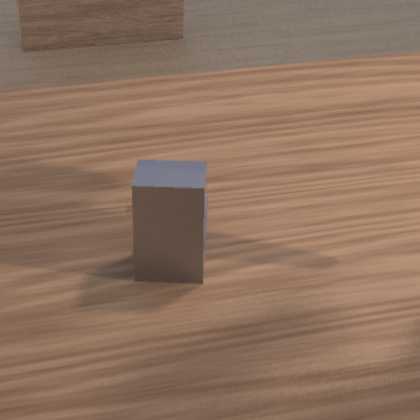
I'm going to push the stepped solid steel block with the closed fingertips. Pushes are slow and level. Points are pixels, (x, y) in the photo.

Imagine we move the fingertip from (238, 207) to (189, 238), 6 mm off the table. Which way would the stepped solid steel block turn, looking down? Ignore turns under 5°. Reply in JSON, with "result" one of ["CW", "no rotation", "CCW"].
{"result": "CCW"}
